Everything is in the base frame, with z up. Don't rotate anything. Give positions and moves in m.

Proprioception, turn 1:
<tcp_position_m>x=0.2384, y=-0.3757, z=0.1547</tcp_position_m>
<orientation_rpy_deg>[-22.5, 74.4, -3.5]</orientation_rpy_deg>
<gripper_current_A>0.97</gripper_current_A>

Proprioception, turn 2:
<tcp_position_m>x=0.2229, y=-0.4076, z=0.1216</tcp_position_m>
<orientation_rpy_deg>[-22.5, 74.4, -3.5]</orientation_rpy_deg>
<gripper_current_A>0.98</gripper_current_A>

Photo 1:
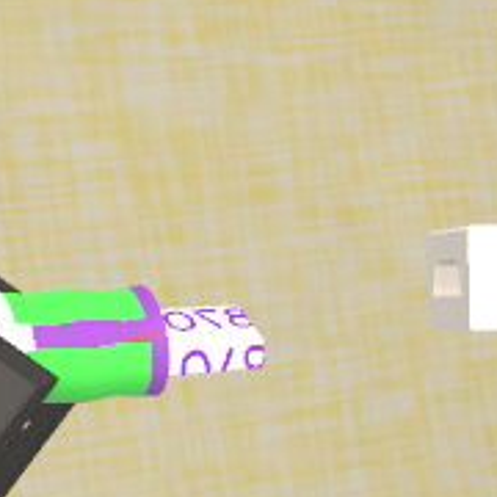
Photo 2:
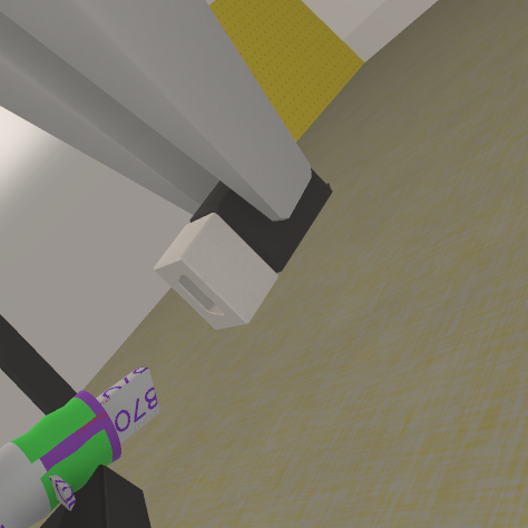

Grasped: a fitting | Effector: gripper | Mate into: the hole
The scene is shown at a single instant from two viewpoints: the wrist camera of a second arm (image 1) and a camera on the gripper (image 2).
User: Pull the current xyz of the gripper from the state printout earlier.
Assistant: x=0.2229, y=-0.4076, z=0.1216
